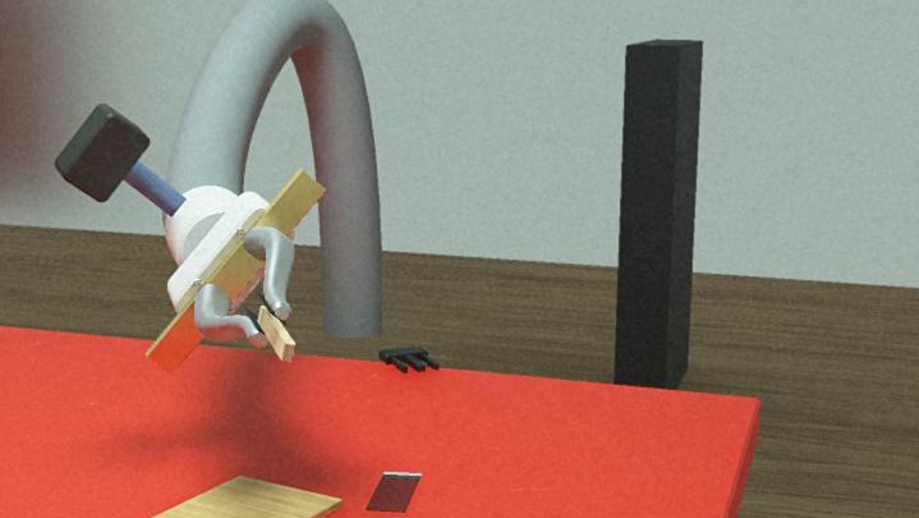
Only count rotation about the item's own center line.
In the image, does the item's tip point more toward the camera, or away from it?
toward

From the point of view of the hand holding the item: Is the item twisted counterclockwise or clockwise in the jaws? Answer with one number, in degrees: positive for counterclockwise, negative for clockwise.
-28.6
